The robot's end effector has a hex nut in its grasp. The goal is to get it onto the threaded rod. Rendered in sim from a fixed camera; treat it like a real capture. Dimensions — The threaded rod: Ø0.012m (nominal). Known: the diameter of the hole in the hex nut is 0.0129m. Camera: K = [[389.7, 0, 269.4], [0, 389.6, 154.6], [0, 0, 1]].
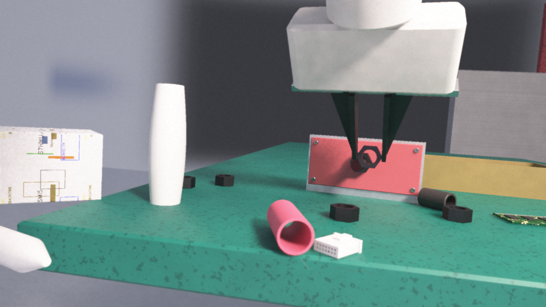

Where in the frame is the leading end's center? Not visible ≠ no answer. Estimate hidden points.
(370, 156)
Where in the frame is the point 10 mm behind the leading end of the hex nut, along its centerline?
(369, 157)
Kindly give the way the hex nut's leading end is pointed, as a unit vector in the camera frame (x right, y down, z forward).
[0.32, -0.06, 0.94]
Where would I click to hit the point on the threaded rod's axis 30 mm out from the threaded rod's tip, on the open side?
(352, 168)
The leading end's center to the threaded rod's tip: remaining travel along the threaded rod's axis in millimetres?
Hard to tell from nearly end-on: about 0 to 13 mm. A side view would settle it.
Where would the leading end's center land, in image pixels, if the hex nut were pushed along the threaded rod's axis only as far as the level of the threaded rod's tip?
(370, 156)
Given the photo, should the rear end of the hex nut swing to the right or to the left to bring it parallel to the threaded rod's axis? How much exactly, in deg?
0 degrees
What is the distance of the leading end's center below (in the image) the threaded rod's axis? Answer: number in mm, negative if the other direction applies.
-8
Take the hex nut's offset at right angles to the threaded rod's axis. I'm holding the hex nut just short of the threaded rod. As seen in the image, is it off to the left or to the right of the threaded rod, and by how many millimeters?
To the right, 12 mm
